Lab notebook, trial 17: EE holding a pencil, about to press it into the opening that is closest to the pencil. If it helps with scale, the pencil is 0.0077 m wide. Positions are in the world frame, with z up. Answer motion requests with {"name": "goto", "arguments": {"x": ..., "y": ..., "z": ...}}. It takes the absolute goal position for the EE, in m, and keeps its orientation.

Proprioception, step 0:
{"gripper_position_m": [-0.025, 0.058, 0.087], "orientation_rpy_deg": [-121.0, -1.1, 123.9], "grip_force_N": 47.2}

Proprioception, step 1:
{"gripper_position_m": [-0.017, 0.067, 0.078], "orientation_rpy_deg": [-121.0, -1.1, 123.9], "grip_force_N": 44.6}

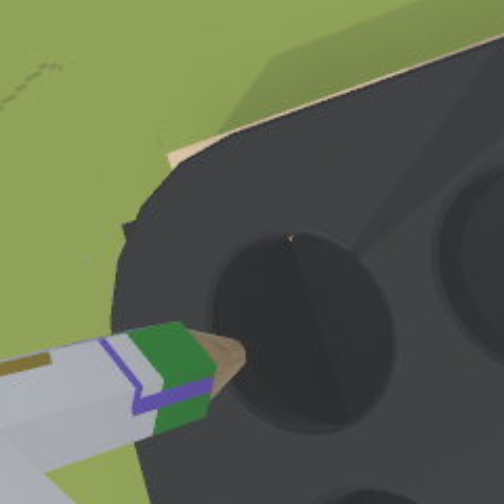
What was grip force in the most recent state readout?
44.6 N
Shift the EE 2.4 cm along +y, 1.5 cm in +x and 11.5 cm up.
{"name": "goto", "arguments": {"x": -0.002, "y": 0.091, "z": 0.193}}
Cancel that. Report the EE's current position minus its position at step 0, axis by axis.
[0.008, 0.009, -0.009]
